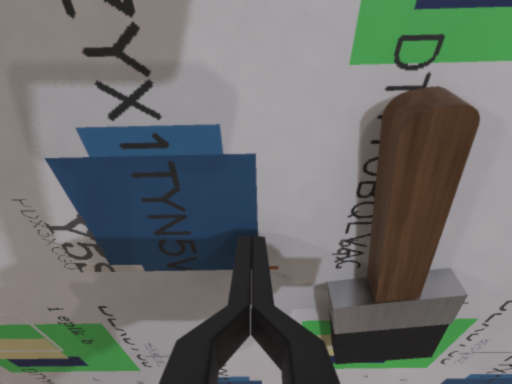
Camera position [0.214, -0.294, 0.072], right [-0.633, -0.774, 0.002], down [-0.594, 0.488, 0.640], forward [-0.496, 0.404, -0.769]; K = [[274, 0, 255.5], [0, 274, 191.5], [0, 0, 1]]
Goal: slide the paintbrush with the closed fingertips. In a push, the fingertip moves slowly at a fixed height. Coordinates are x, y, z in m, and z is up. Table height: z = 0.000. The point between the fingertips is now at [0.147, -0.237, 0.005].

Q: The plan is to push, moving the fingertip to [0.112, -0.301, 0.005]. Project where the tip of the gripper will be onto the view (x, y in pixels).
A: [449, 231]

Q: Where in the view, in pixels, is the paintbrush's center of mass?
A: [390, 297]

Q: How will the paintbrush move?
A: It slides, and turns clockwise by about 25° (seen from above).
